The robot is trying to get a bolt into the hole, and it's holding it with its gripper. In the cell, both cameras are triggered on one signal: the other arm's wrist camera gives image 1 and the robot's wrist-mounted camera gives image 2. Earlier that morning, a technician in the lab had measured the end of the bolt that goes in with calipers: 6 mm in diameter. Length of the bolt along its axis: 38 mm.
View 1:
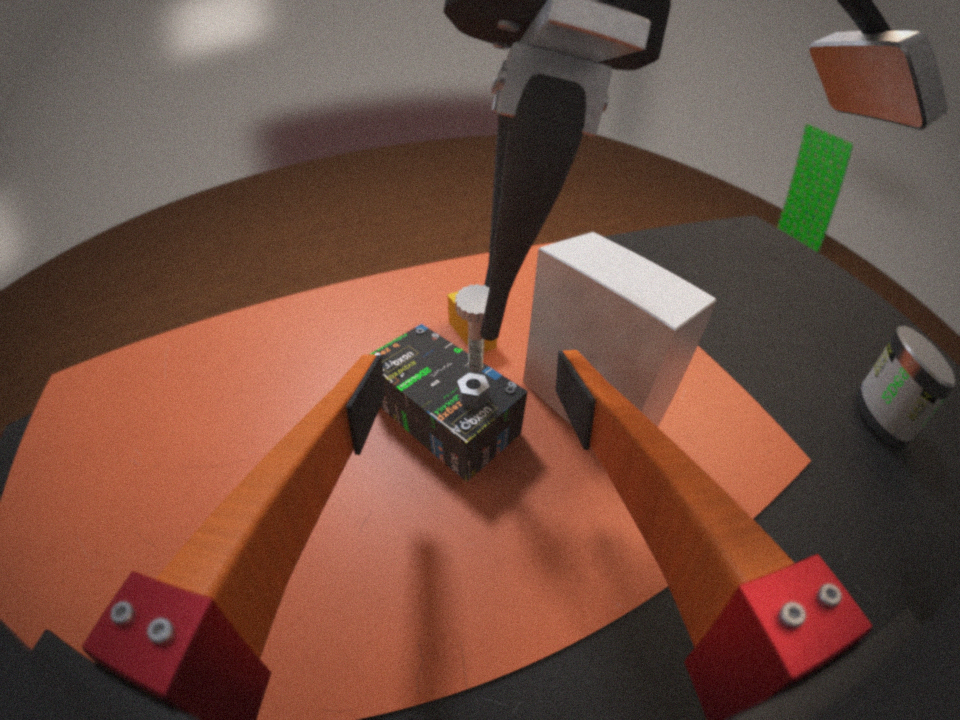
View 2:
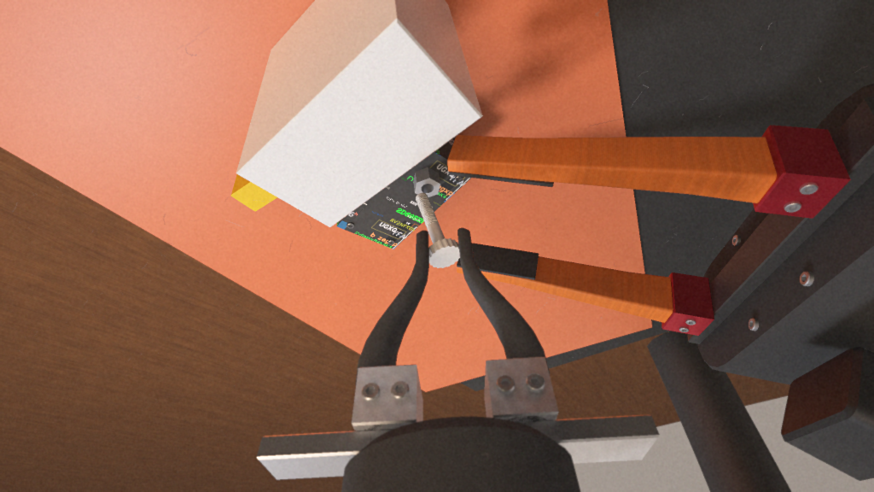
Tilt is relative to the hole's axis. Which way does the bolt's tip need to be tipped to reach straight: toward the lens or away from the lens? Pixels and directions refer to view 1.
Toward the lens, by 10°.
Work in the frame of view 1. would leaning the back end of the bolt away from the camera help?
yes
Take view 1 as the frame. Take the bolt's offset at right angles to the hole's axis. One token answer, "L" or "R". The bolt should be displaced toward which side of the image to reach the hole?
L
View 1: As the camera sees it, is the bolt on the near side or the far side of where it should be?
the far side
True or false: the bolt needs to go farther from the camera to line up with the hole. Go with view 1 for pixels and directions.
False
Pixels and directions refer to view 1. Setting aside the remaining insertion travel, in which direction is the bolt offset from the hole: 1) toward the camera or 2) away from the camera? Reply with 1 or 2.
2
